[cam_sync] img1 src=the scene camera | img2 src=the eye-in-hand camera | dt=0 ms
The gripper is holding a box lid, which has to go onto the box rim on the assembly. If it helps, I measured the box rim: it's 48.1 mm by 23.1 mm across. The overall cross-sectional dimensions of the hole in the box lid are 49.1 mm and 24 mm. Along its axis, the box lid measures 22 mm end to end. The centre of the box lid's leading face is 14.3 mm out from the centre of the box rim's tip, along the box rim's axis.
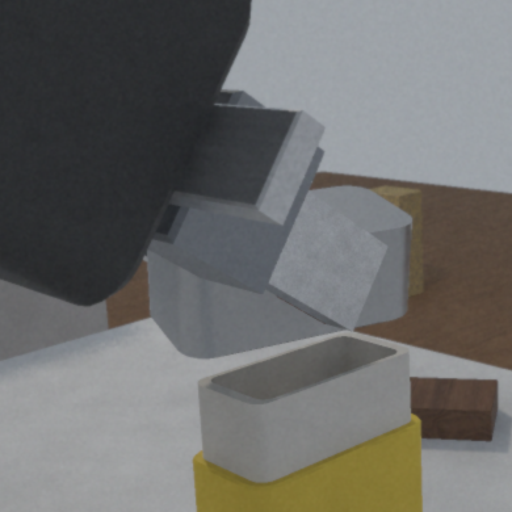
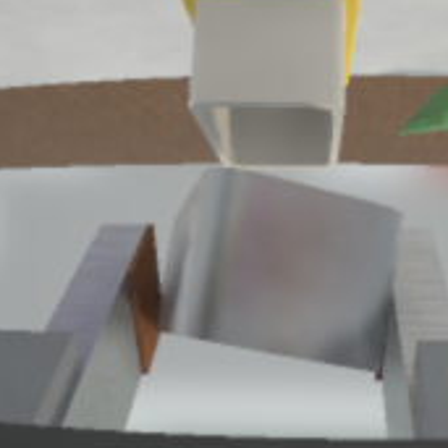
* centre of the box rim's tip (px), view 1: [307, 365]
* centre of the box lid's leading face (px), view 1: [280, 311]
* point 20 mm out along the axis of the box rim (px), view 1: [302, 280]
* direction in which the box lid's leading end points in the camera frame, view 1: [-0.04, 0.92, 0.40]
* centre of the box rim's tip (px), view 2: [274, 141]
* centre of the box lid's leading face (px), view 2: [272, 217]
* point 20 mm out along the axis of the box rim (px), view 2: [271, 255]
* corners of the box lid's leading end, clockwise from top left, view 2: [209, 160], [420, 212], [310, 251], [172, 220]
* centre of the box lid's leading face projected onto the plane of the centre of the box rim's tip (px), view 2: [274, 132]
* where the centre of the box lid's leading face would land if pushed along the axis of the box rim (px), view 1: [284, 372]
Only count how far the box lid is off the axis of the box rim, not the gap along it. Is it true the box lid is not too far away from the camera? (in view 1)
Yes
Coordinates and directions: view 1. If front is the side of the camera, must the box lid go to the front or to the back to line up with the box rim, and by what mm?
To the back, 4 mm.
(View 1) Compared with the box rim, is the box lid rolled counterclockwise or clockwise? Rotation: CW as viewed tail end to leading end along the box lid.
clockwise
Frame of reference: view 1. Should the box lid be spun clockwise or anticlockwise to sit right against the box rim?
anticlockwise
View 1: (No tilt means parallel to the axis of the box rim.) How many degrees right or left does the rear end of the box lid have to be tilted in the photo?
3° left.
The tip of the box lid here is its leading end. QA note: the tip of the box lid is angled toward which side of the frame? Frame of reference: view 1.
Left
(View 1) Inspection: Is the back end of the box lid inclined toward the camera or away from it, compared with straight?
The back end is inclined 10° toward the camera.
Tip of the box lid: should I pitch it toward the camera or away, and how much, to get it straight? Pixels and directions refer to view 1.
Toward, 10°
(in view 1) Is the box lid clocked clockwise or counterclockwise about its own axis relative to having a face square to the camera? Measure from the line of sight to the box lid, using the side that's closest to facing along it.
counterclockwise
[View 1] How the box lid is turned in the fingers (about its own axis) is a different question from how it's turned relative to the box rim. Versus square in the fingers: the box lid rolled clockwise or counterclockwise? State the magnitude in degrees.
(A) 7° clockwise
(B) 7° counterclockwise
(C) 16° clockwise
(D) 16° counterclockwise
C
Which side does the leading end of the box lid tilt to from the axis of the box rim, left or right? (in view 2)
right
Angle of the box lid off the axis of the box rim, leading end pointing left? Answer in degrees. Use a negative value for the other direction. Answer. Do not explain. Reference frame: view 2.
-10
